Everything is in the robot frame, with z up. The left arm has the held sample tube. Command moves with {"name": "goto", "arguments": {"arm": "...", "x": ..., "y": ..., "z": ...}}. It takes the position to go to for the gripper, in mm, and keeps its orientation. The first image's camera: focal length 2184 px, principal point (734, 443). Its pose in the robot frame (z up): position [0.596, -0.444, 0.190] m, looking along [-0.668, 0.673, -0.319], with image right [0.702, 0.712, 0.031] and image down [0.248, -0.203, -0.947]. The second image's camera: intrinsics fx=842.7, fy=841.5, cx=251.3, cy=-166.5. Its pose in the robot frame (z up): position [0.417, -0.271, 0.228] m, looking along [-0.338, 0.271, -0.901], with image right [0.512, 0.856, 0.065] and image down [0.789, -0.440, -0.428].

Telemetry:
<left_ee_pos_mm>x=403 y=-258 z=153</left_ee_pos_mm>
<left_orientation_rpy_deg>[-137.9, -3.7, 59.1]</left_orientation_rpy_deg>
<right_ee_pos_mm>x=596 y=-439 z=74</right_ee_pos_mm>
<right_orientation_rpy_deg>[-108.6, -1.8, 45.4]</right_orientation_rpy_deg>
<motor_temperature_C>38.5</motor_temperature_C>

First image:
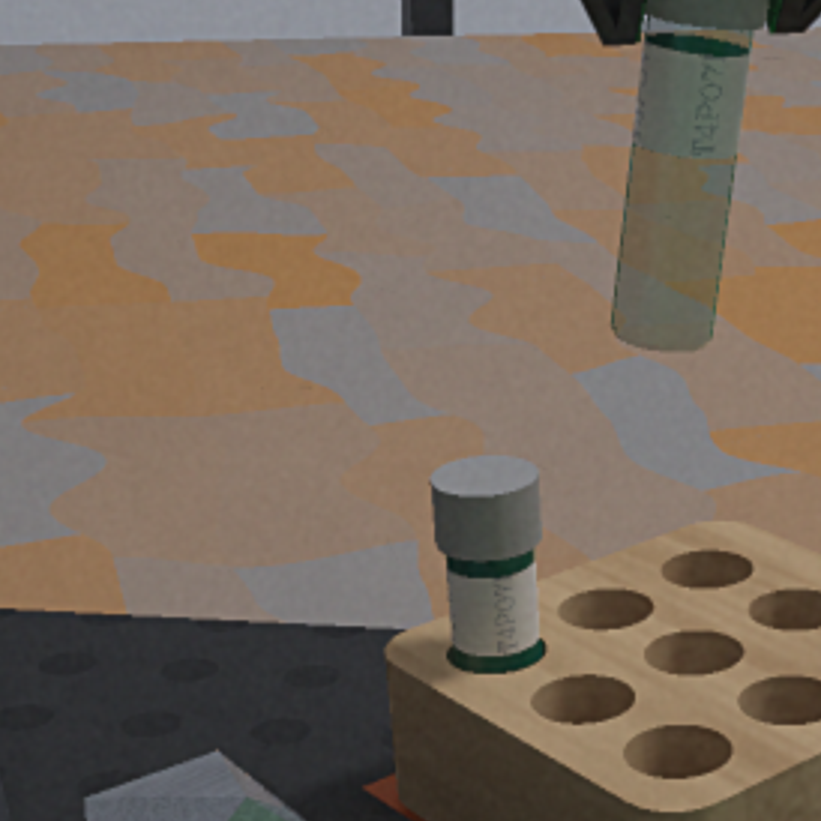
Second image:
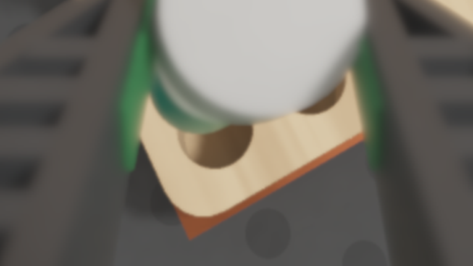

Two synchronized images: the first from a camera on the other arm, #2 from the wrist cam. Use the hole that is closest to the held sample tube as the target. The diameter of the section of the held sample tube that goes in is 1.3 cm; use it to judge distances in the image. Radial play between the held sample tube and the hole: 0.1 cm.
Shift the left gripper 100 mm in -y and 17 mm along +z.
{"name": "goto", "arguments": {"arm": "left", "x": 403, "y": -358, "z": 170}}

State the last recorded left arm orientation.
[-137.9, -3.7, 59.1]

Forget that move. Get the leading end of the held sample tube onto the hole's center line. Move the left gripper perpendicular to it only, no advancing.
{"name": "goto", "arguments": {"arm": "left", "x": 404, "y": -259, "z": 153}}
